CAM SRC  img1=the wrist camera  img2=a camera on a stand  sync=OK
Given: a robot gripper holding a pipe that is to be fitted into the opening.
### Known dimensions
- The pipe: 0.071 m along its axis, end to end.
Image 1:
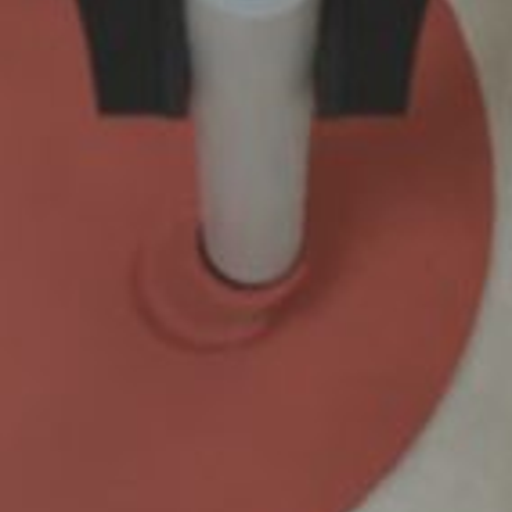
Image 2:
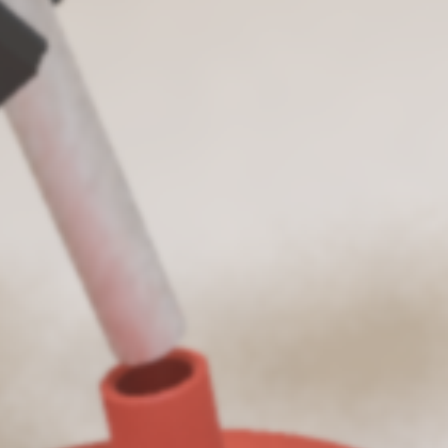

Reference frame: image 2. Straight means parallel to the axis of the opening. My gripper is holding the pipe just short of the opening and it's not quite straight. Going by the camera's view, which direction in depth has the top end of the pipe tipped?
Toward the camera
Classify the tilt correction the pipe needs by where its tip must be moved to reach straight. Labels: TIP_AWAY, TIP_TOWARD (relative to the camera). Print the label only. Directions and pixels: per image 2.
TIP_TOWARD
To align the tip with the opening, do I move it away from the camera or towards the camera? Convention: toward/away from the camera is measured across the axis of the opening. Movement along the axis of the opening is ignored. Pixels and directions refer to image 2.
Away
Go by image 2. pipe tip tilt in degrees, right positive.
10
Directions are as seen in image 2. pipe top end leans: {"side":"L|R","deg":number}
{"side":"L","deg":10}
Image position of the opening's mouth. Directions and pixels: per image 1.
[247, 240]
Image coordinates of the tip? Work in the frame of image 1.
[252, 236]
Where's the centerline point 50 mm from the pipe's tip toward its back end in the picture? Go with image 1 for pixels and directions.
[252, 61]
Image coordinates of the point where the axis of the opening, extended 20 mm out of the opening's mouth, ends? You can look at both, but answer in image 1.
[286, 207]
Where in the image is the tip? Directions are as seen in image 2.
[149, 337]
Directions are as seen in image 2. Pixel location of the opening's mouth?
[153, 372]
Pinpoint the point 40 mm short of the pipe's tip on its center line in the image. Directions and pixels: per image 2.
[44, 95]
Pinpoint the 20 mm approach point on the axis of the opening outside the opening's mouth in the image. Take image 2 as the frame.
[125, 238]
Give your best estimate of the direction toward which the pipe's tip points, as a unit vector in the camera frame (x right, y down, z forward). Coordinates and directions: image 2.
[0.25, 0.87, 0.43]
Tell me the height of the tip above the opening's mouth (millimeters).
5.7 mm
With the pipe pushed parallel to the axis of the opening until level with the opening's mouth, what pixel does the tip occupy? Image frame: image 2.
[156, 374]
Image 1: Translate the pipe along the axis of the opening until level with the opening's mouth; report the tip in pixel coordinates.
[242, 245]
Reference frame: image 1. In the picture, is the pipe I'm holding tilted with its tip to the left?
No
